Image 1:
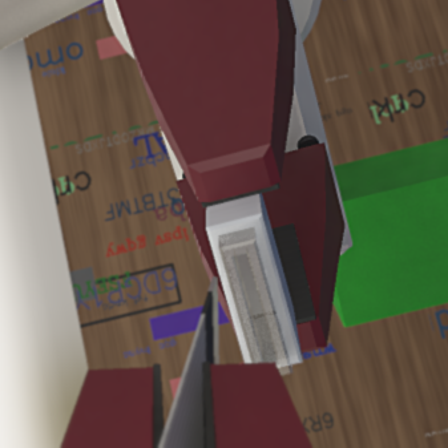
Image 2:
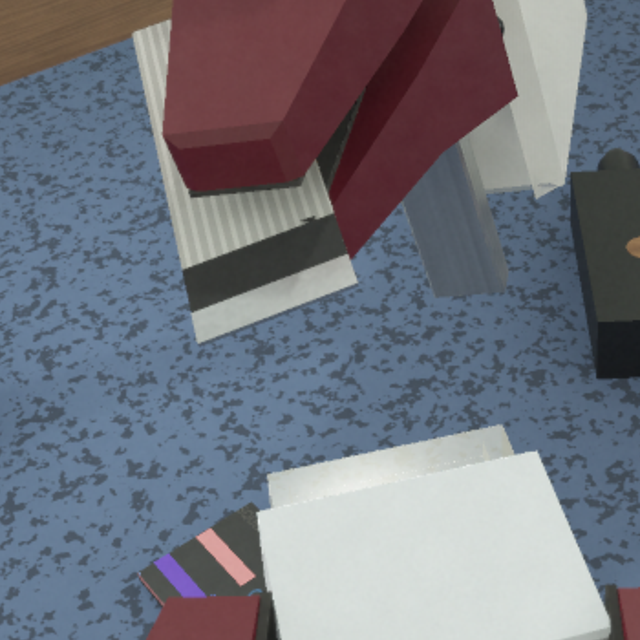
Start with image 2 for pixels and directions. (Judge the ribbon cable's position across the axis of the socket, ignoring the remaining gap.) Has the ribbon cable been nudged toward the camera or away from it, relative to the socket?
Toward it
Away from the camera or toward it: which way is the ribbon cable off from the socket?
toward
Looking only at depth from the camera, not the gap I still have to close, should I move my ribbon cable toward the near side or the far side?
Toward the far side.
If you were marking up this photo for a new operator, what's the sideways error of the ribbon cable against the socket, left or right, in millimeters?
Left, 5.8 mm
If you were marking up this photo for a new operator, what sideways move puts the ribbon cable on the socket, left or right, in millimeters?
Right, 5.8 mm
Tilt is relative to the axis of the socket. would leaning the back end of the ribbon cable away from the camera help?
yes
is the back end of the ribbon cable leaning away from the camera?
no
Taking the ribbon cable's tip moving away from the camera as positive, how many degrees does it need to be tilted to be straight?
-8°
